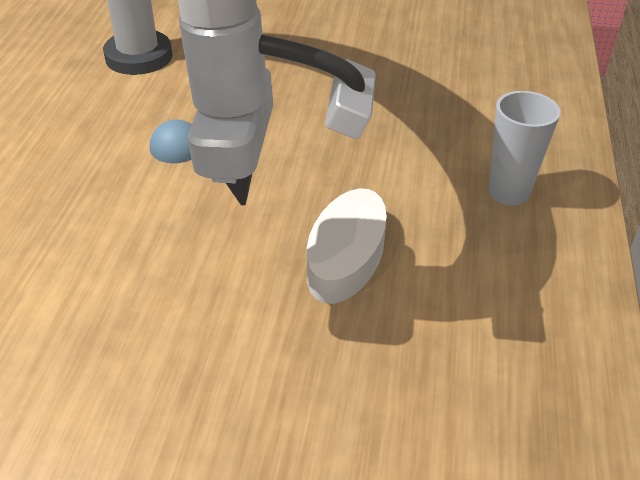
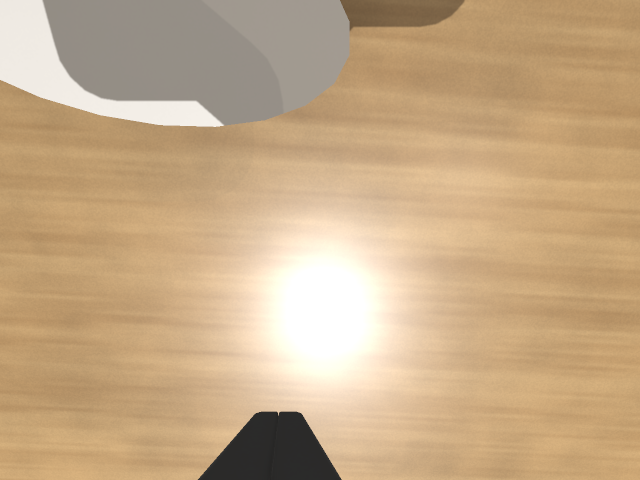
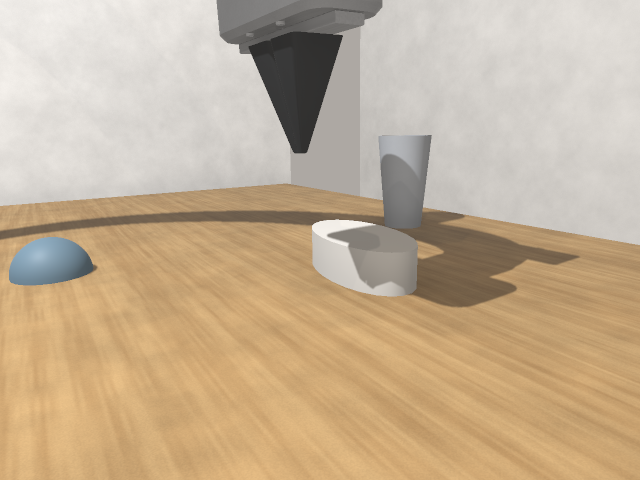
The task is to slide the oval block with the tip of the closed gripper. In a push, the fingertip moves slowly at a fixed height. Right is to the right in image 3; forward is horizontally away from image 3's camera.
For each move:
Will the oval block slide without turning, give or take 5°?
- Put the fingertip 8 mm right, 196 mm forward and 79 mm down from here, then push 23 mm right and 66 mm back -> Yes.
